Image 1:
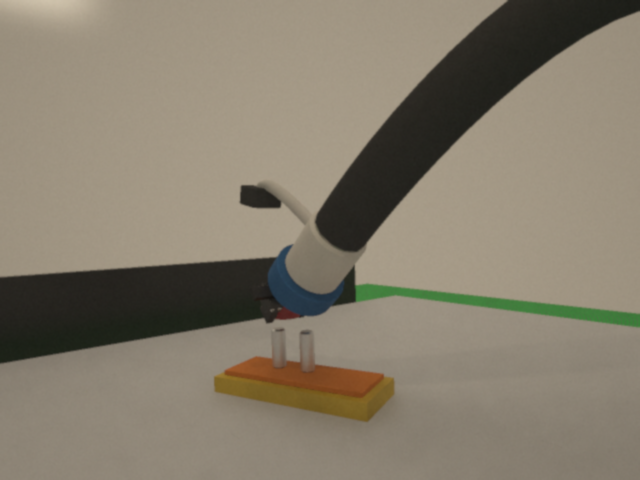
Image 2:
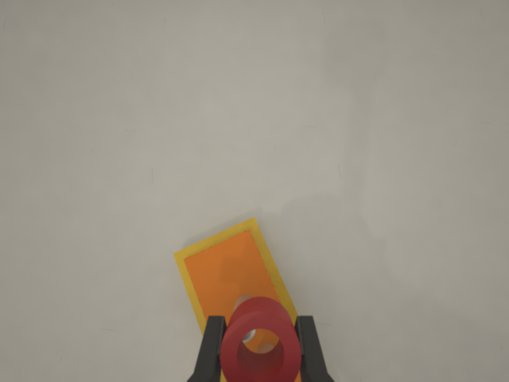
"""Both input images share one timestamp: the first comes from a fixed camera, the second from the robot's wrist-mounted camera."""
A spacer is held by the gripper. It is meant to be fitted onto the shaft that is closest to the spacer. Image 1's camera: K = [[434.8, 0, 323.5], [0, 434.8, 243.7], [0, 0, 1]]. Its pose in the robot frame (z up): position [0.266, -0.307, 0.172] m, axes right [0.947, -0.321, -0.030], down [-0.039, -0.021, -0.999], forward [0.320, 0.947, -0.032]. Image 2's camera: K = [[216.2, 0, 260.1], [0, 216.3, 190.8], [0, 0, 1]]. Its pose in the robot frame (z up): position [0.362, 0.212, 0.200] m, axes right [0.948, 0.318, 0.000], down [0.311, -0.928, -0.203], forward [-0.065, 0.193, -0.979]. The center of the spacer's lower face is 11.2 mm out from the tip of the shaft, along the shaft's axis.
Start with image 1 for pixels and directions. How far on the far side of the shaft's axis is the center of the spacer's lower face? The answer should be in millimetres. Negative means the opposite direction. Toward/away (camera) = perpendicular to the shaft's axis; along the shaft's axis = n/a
8.1

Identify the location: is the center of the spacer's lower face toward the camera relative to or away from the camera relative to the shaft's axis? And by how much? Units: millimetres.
away, 8.1 mm

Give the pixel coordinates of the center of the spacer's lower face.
[284, 316]

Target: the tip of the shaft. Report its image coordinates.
[278, 328]

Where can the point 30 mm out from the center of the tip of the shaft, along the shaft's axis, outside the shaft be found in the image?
[277, 301]

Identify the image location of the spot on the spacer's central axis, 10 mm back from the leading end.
[284, 307]

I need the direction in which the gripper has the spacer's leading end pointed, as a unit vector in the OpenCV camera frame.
[0.01, 1.00, 0.06]

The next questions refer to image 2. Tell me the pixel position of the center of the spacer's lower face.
[260, 331]

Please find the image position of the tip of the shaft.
[241, 329]

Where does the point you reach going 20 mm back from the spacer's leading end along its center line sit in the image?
[260, 354]

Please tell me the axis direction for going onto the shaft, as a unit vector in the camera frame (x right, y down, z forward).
[0.00, 0.20, 0.98]

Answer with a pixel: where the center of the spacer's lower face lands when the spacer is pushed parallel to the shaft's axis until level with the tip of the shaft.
[260, 323]

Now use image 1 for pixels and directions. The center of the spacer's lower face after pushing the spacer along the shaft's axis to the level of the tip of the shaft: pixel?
[285, 326]

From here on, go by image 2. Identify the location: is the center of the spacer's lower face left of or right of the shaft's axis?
right

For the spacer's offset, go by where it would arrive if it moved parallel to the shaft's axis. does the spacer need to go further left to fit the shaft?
yes
